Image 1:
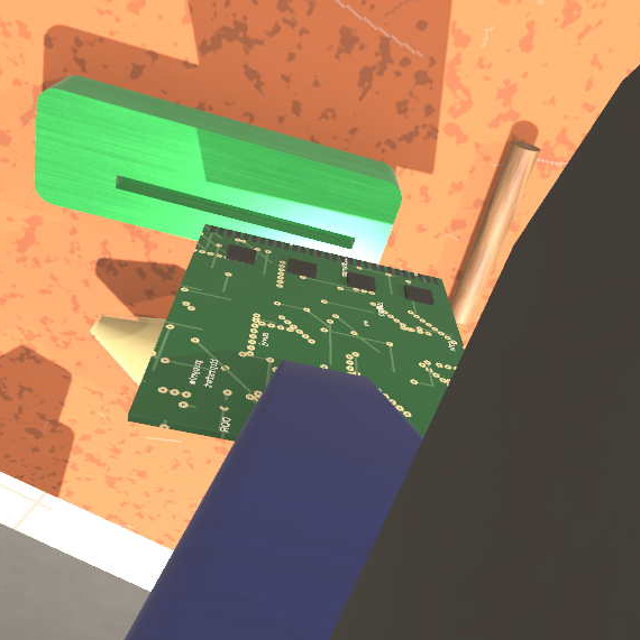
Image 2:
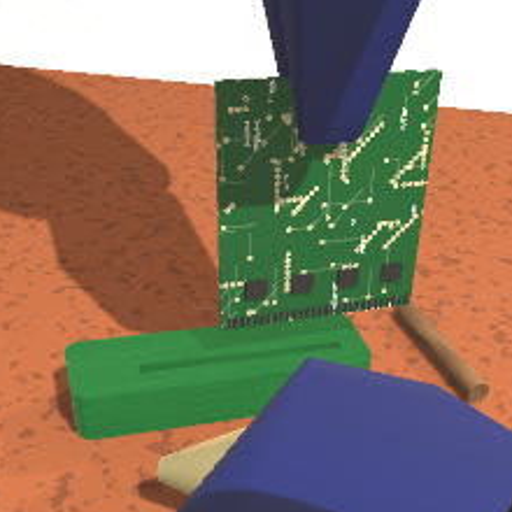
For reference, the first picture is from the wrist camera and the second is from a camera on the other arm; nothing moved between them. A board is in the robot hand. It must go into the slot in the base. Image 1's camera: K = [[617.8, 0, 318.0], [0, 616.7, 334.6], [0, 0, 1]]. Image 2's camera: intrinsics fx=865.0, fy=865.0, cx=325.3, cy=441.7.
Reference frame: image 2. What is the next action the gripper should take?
Move the board 22.1 mm left and 7.1 mm toward the camera. Then push it straight in.
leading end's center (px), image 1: [325, 254]
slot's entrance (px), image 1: [238, 213]
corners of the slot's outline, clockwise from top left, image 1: [116, 174], [355, 238], [351, 249], [115, 188]
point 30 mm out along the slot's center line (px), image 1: [223, 267]
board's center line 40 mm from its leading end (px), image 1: [325, 345]
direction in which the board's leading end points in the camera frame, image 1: [0.01, -0.55, 0.83]
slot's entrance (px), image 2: [242, 356]
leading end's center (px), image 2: [317, 316]
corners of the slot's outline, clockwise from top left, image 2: [137, 366], [338, 341], [341, 347], [139, 373]
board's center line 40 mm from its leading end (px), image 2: [325, 189]
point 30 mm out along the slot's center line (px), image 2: [243, 267]
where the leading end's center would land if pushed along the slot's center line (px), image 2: [315, 347]
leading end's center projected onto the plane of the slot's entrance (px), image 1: [325, 235]
